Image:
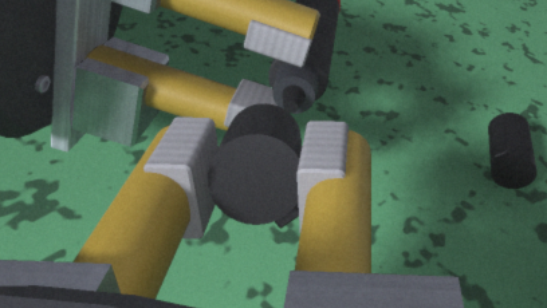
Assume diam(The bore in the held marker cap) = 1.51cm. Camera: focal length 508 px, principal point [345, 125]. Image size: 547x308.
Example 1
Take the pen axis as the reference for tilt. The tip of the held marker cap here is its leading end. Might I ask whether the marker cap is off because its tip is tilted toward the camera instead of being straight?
No

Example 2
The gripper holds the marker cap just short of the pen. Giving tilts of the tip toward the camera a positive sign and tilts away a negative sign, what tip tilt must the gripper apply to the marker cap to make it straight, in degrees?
+20°

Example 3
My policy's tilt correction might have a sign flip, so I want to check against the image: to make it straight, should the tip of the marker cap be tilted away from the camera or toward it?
The tip should be tilted toward the camera.

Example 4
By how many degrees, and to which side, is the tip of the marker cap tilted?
2° to the left

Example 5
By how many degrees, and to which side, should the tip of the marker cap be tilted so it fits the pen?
2° to the right

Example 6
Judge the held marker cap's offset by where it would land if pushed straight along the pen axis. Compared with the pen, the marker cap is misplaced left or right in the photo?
Left

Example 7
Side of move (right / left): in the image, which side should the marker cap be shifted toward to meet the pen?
Right

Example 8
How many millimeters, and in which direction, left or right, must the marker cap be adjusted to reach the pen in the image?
4.2 mm, right
